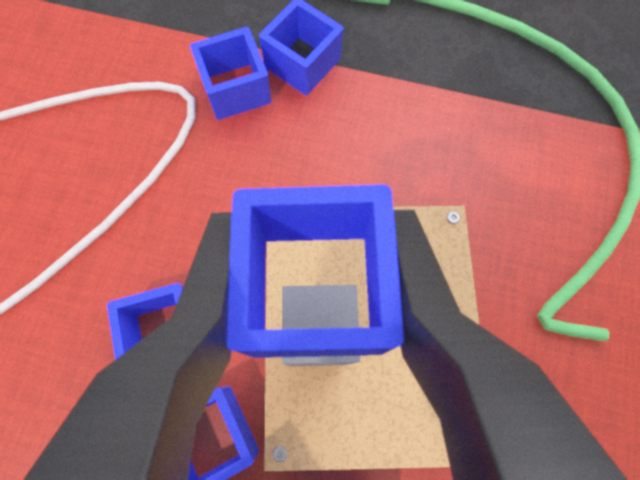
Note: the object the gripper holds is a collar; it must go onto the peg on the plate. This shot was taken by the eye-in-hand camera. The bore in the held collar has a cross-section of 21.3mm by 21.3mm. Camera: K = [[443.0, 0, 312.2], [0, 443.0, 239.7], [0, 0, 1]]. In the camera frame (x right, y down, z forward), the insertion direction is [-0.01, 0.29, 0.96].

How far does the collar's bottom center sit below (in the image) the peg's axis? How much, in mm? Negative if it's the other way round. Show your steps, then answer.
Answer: Bottom at (316, 288), peg at (320, 323)
Gap along the axis ≈ 23.9 mm
Pushed straight on, it lands at (314, 305)
Its miss has a component of 17.7 px up in the image
Scale that way ≈ 3.87 px/mm
Offset = 17.7 / 3.87 = 4.6 mm
So: -4.6
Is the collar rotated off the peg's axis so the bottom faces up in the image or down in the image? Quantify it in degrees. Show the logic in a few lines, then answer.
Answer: Bottom at (316, 288)
20 mm back along its center line: (313, 264)
If it were straight, that would be at (317, 267)
The difference has a component of 2.4 px up in the image
At about 5.84 px/mm, that's 2.4 / 5.84 = 0.4 mm
Its back end leans asin(0.4 / 20) = 1° that way, so its bottom points down in the image
So: 1° down
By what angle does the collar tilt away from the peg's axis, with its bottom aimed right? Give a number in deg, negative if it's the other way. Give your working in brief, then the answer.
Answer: Bottom at (316, 288)
20 mm back along its center line: (313, 264)
If it were straight, that would be at (317, 267)
The difference has a component of 4.6 px left
At about 5.99 px/mm, that's 4.6 / 5.99 = 0.8 mm
Its back end leans asin(0.8 / 20) = 2° that way, so its bottom points right
So: 2
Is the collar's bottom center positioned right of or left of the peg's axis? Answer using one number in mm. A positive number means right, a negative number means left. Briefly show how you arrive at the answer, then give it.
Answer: Bottom at (316, 288), peg at (320, 323)
Gap along the axis ≈ 23.9 mm
Pushed straight on, it lands at (314, 305)
Its miss has a component of 5.6 px left
Scale that way ≈ 3.84 px/mm
Offset = 5.6 / 3.84 = 1.5 mm
So: -1.5
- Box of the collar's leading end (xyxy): [248, 225, 386, 358]
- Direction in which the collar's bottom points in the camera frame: [0.03, 0.31, 0.95]
